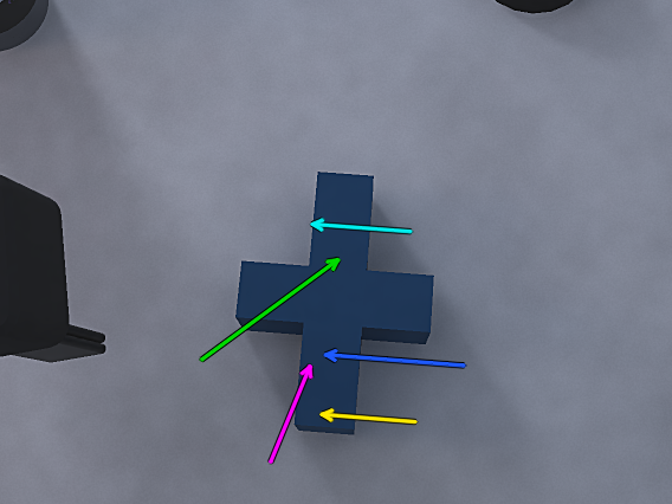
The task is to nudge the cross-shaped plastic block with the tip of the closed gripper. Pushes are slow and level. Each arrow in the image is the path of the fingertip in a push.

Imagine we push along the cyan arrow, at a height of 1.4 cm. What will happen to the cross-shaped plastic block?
It slides, and turns counterclockwise by about 40° (seen from above).

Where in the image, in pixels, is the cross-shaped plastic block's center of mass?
(336, 303)

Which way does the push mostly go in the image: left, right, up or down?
left
